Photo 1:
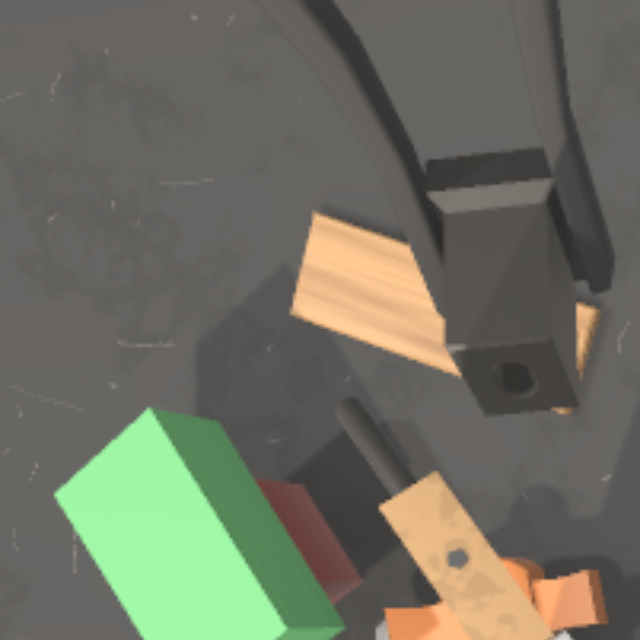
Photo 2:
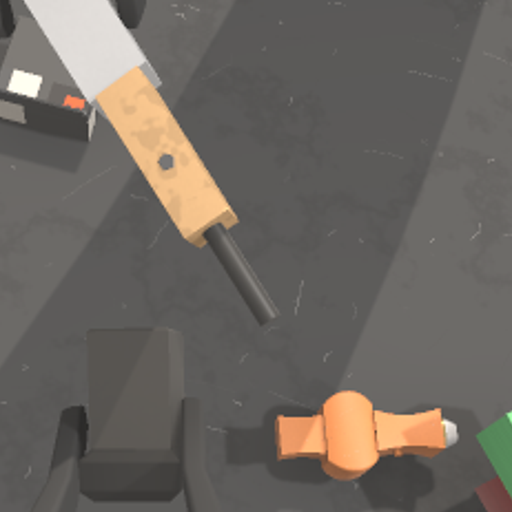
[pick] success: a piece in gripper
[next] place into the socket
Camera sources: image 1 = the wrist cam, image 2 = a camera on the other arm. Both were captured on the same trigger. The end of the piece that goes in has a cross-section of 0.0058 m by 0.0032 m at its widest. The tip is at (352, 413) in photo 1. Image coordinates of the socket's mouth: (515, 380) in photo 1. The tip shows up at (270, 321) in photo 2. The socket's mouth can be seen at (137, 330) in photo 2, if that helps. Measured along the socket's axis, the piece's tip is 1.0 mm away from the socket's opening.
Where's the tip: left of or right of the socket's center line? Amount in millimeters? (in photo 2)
Right, 19.2 mm
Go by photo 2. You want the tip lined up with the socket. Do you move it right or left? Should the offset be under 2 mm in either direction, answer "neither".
Left
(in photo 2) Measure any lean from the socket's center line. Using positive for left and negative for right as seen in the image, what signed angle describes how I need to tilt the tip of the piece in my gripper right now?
31°
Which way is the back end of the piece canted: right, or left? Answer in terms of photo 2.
It's canted left.
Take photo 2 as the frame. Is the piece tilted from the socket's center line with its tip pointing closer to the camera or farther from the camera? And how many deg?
Closer, 4 degrees
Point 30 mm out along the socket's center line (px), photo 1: (521, 636)
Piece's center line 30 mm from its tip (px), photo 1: (493, 613)
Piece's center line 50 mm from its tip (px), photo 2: (83, 23)
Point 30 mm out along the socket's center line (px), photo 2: (132, 116)
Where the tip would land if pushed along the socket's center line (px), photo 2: (270, 328)
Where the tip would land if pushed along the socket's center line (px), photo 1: (352, 405)
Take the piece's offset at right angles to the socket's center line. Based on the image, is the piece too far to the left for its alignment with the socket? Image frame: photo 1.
Yes
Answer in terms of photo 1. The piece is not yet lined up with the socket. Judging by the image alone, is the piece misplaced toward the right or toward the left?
Toward the left
